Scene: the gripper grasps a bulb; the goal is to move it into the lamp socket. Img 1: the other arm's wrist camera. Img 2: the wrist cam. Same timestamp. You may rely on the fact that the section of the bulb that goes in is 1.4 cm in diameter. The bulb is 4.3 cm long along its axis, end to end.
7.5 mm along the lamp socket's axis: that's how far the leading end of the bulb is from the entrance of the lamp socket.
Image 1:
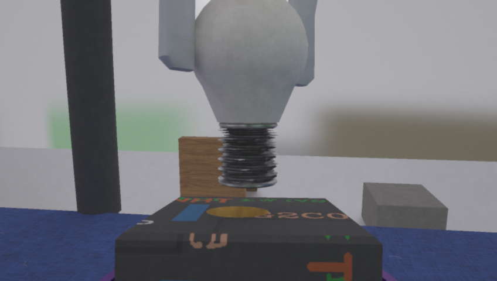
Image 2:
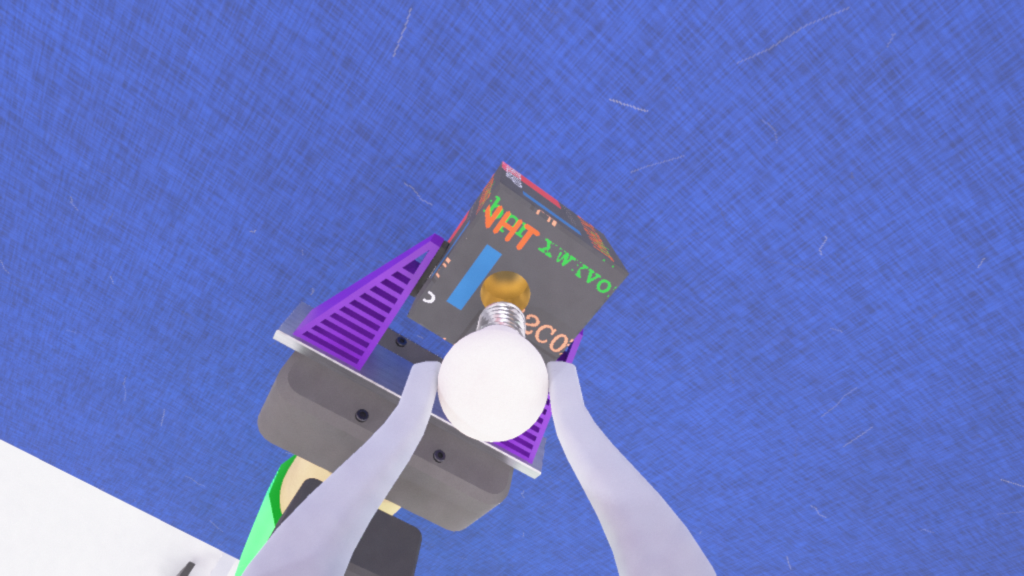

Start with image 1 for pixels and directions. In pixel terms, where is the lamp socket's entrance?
(237, 211)
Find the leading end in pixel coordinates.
(247, 182)
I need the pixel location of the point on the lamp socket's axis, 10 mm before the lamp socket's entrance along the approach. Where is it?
(238, 170)
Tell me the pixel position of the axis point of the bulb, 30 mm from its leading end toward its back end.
(248, 51)
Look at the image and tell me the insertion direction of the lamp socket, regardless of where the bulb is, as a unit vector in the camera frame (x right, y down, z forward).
[-0.01, 1.00, -0.02]
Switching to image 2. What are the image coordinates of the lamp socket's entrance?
(505, 294)
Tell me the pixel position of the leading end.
(502, 321)
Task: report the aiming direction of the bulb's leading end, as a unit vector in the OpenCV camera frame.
[0.06, -0.44, 0.90]
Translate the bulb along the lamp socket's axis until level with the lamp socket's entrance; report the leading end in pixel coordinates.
(503, 310)
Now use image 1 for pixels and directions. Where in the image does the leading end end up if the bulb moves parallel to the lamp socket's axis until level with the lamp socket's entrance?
(247, 215)
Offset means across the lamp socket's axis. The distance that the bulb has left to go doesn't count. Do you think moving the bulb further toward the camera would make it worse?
Yes
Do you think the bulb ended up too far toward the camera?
Yes
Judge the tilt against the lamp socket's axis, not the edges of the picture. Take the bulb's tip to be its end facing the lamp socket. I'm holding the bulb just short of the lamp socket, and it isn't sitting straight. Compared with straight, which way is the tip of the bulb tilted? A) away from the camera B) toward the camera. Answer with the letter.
A
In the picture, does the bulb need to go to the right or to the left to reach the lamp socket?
It needs to go to the left.
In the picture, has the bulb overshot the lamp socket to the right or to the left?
It has overshot to the right.
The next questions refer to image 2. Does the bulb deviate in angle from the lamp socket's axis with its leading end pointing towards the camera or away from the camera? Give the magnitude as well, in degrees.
Towards, 4°
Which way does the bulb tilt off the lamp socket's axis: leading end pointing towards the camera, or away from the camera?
Towards
